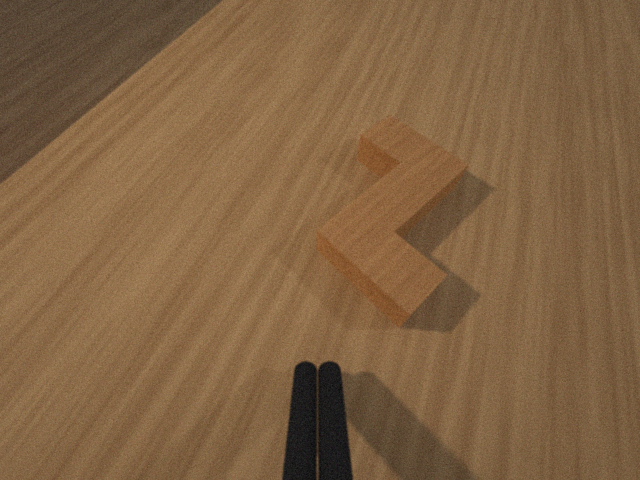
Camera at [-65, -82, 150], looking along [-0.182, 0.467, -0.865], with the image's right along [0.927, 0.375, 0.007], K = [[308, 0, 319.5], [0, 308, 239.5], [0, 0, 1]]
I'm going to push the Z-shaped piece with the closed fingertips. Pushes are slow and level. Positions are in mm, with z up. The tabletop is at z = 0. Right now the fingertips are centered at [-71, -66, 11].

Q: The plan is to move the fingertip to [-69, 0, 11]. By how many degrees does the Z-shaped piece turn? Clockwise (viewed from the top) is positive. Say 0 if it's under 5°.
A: 0
